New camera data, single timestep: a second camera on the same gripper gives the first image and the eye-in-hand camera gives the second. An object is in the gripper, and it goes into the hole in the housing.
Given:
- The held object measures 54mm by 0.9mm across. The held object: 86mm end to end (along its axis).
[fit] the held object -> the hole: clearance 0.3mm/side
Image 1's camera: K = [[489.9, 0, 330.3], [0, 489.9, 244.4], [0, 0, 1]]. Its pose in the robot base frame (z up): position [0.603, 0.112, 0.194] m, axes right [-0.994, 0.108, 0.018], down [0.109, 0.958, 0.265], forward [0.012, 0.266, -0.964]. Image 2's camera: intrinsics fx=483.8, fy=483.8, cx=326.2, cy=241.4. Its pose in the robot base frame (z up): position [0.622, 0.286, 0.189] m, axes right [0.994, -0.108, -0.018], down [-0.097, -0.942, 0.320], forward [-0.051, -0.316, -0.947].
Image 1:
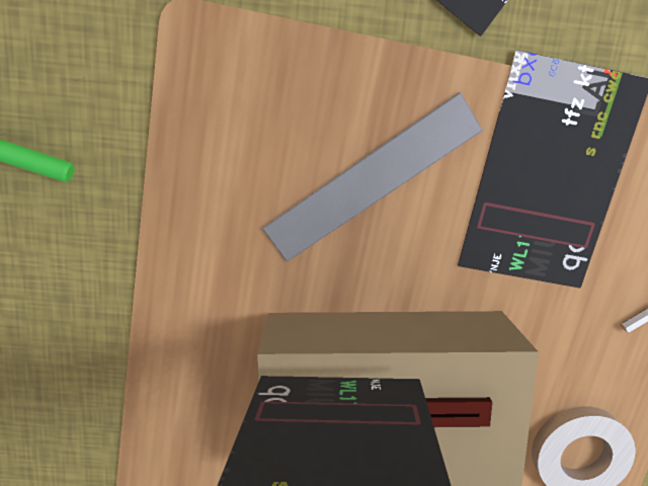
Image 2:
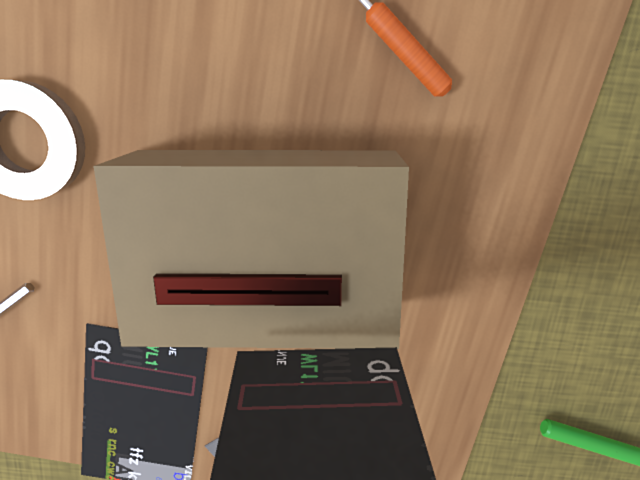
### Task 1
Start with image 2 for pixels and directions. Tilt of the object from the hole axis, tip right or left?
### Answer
Left
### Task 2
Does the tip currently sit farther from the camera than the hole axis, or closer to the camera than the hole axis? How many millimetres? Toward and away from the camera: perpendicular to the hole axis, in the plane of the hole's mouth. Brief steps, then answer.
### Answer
Image 2: tip at [317, 349], hole at [247, 292]
Image 1: tip at [339, 378], hole at [404, 416]
Let g be the gap along the axis, d the offset away from image 2's camera, and s the offset to the right in image 2
s ≈ 27.3 mm
In image 2 it looks 9.5 mm out along the axis: 0.45 g + 0.88 d - 0.16 s = 9.5
In image 1 it looks -16.7 mm out along the axis: 0.58 g - 0.72 d - 0.38 s = -16.7
Solving: g = 5.3 mm, d = 13.1 mm
Answer: 13.1 mm farther
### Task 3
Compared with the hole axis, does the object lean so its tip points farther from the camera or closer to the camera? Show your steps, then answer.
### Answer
Tip at [317, 349]
50 mm back along its center line: [322, 471]
If it were straight, that would be at [310, 460]
The difference has a component of 9.8 px farther from the camera
At about 3.32 px/mm, that's 9.8 / 3.32 = 3.0 mm
Its rear end leans asin(3.0 / 50) = 3° that way, so its tip points closer to the camera
Answer: Closer
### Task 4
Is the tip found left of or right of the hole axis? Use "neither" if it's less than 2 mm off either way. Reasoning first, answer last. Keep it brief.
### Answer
Tip at [317, 349], hole at [247, 292]
Gap along the axis ≈ 5.4 mm
Pushed straight in, it lands at [318, 341]
Its miss has a component of 79.4 px right
Scale that way ≈ 2.91 px/mm
Offset = 79.4 / 2.91 = 27.3 mm
Answer: Right
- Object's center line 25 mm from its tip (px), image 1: [337, 417]
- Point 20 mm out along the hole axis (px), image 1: [414, 453]
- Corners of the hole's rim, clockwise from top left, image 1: [331, 415], [477, 413], [477, 417], [331, 418]
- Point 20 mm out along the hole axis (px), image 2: [236, 320]
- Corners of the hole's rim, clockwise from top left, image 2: [169, 289], [326, 290], [326, 294], [170, 293]
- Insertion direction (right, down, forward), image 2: [0.02, -0.32, 0.95]
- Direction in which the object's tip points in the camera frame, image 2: [-0.04, -0.39, 0.92]
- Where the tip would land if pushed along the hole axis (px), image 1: [339, 370]
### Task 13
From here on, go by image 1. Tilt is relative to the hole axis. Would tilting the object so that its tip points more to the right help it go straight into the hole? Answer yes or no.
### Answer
no
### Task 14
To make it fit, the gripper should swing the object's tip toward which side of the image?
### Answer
Left
